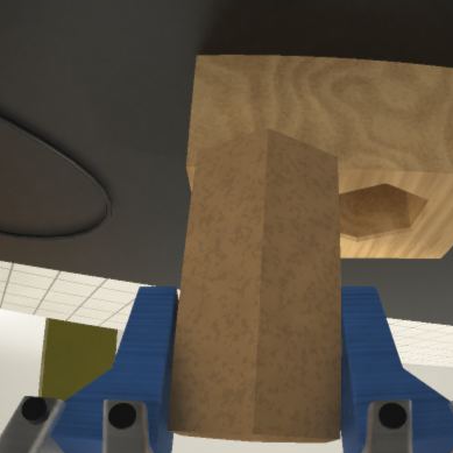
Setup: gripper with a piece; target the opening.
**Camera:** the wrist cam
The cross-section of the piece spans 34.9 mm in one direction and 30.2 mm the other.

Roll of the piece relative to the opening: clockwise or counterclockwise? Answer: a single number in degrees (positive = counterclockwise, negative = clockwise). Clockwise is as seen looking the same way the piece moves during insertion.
1.0
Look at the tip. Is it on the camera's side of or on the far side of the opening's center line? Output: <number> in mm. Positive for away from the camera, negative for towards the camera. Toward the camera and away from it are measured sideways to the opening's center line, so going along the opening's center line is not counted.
-30
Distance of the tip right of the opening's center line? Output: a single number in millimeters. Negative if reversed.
-25
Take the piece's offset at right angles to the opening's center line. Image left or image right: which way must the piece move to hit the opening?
Image right
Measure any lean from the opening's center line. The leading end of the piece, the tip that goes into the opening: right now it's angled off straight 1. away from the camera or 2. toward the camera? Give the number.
1
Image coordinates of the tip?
(266, 175)
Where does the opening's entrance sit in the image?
(369, 216)
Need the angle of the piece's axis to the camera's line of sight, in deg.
57.0°
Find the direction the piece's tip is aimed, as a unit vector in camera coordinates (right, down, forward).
[0.05, -0.92, 0.40]
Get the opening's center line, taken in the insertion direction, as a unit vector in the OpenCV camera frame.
[0.00, -0.93, 0.37]
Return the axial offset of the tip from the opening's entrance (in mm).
3 mm
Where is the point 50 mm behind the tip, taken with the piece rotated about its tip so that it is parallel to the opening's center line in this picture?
(267, 398)
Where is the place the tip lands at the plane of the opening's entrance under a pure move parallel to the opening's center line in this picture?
(266, 165)
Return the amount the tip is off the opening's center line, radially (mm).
39 mm
